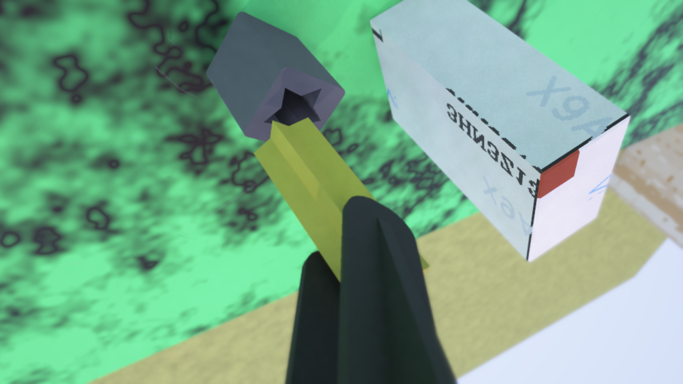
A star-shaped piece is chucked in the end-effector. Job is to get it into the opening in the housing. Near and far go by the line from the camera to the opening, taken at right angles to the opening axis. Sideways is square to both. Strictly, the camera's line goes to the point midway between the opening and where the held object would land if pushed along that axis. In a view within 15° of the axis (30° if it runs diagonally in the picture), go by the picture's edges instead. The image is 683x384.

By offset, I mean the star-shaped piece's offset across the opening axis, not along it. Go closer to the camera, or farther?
Farther.
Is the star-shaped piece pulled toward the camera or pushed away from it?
pulled
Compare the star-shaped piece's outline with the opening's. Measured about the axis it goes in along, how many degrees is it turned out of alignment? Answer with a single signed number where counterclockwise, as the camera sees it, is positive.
+2 degrees
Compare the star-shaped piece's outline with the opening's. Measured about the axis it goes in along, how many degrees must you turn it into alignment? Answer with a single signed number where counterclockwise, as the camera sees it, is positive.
-2 degrees
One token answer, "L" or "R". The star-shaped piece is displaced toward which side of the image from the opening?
L
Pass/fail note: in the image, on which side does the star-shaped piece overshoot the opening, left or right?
Left
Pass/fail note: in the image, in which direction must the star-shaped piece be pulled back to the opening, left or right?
Right
